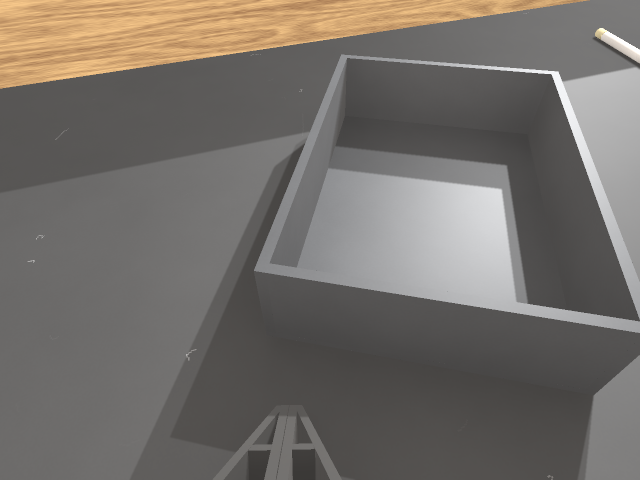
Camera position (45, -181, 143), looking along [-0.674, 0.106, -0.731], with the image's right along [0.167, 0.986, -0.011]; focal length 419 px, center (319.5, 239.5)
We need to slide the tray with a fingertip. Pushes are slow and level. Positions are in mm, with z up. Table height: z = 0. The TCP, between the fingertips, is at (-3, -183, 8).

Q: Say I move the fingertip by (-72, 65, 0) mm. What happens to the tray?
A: It slides along with almost no turn.

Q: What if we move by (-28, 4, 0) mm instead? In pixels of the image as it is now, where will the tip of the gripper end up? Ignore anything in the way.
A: (291, 343)

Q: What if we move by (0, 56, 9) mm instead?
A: (465, 384)
